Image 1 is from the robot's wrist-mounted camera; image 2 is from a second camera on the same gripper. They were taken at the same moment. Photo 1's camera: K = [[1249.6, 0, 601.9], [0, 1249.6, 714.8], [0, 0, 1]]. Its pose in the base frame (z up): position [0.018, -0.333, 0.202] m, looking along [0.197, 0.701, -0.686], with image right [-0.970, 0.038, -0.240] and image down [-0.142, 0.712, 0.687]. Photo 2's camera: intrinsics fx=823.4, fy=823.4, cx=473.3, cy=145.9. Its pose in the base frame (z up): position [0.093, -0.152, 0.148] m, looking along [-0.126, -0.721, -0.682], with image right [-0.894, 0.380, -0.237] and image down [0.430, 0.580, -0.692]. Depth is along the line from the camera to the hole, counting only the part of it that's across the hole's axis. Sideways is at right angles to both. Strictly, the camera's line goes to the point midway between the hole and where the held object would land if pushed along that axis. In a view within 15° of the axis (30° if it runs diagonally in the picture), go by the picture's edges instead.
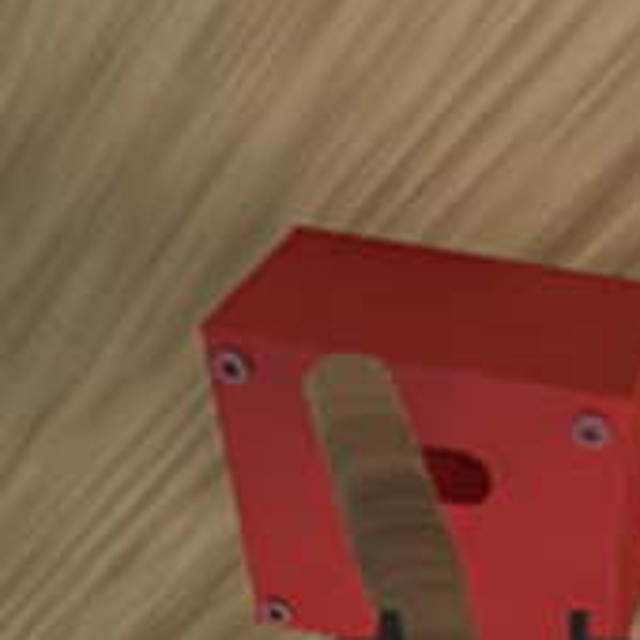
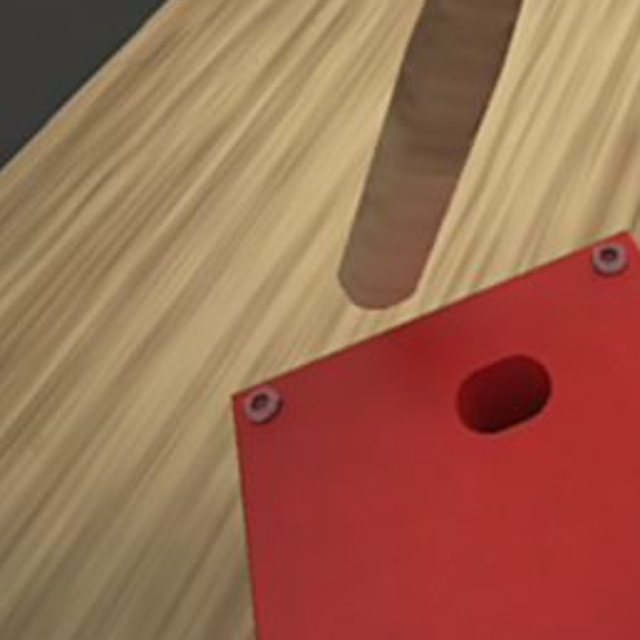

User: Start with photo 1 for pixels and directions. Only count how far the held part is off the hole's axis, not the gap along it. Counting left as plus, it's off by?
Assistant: 22.6 mm

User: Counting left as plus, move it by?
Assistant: -22.6 mm

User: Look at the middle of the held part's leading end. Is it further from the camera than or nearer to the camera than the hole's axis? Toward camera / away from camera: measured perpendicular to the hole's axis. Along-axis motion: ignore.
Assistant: nearer

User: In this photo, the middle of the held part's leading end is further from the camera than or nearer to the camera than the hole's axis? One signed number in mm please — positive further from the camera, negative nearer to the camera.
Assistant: -10.9

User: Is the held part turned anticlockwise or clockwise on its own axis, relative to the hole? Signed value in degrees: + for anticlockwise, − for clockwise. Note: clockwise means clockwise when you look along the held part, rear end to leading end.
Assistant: -5.2

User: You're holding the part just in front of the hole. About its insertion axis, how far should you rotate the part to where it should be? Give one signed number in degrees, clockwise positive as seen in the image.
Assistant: -5.2°
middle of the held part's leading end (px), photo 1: (343, 370)
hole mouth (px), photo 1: (449, 476)
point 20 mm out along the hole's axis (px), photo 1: (408, 548)
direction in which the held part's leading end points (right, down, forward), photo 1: [-0.31, -0.71, 0.63]
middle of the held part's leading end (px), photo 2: (372, 296)
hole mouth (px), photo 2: (503, 393)
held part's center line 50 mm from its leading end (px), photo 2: (464, 31)
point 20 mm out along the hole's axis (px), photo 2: (470, 319)
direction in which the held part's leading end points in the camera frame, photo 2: [-0.30, 0.77, 0.57]
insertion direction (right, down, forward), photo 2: [0.24, 0.69, 0.68]
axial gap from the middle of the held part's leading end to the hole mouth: 6.9 mm
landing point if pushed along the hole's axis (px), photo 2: (385, 320)
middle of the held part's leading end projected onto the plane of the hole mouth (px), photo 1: (360, 347)
